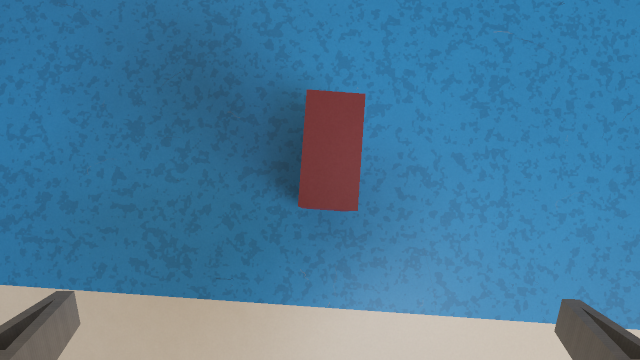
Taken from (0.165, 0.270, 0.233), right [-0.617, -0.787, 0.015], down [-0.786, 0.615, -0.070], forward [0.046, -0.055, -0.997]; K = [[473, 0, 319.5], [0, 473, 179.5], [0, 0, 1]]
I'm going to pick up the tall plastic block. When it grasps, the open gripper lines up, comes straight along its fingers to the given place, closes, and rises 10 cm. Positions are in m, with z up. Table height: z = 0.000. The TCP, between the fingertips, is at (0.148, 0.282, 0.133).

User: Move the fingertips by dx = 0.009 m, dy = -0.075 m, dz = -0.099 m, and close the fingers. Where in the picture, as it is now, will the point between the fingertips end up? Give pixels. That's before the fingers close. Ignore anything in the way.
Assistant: (441, 136)

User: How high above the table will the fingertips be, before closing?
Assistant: 0.035 m

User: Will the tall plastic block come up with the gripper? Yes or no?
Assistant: No

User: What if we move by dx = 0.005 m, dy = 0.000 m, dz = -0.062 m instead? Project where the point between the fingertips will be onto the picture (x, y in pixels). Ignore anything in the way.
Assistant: (308, 262)

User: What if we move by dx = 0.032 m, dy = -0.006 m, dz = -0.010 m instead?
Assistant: (252, 175)
